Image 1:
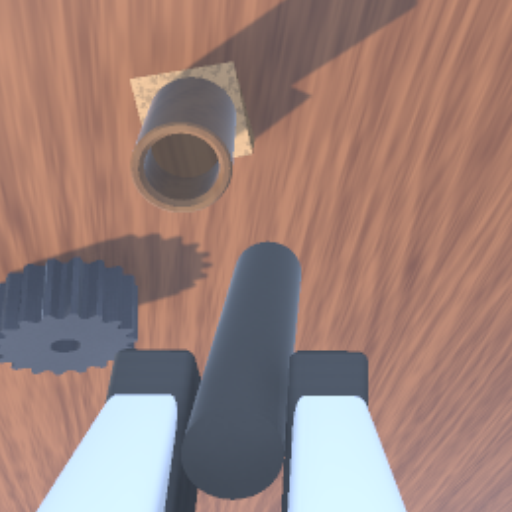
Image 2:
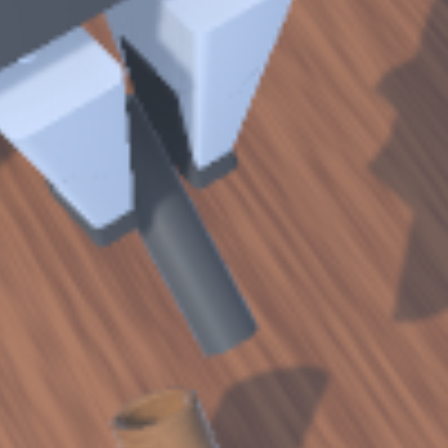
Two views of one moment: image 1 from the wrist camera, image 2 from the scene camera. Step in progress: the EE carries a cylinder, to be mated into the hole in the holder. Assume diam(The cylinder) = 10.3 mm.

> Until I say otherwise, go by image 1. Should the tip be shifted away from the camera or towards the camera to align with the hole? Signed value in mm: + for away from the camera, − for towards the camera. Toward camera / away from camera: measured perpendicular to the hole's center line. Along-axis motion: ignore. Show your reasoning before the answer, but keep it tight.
Image 1: tip at (268, 273), hole at (181, 169)
Image 2: tip at (231, 340), hole at (152, 408)
Let g be the gap along the axis, d the offset away from image 1's camera, and s the offset to the right in image 1
s ≈ 14.7 mm
In image 1 it looks 13.2 mm out along the axis: 0.43 g + 0.9 d - 0.12 s = 13.2
In image 2 it looks 5.8 mm out along the axis: 0.93 g - 0.36 d + 0.06 s = 5.8
Solving: g = 9.9 mm, d = 11.9 mm
Final answer: -11.9
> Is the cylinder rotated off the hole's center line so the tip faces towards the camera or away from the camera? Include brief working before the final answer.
Tip at (268, 273)
30 mm back along its center line: (247, 378)
If it were straight, that would be at (270, 409)
The difference has a component of 28.1 px towards the camera
At about 6.93 px/mm, that's 28.1 / 6.93 = 4.1 mm
Its rear end leans asin(4.1 / 30) = 8° that way, so its tip points away from the camera
Final answer: Away
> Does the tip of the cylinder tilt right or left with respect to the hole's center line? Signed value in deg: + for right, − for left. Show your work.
Tip at (268, 273)
30 mm back along its center line: (247, 378)
If it were straight, that would be at (270, 409)
The difference has a component of 26.1 px left
At about 8.46 px/mm, that's 26.1 / 8.46 = 3.1 mm
Its rear end leans asin(3.1 / 30) = 6° that way, so its tip points right
Final answer: 6
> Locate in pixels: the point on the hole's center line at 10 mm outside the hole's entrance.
(175, 198)
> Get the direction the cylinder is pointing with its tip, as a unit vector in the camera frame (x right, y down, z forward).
[-0.05, -0.19, 0.98]
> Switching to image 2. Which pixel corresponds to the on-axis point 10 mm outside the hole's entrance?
(132, 358)
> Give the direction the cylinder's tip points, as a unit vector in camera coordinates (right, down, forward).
[0.45, 0.84, 0.30]
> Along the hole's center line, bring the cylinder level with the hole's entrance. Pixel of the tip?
(250, 391)
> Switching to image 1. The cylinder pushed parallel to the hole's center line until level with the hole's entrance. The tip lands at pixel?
(267, 240)
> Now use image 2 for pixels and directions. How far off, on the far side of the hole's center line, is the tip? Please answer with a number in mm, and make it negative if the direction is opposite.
-9.1
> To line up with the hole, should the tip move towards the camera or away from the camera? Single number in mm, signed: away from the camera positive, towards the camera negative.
9.1
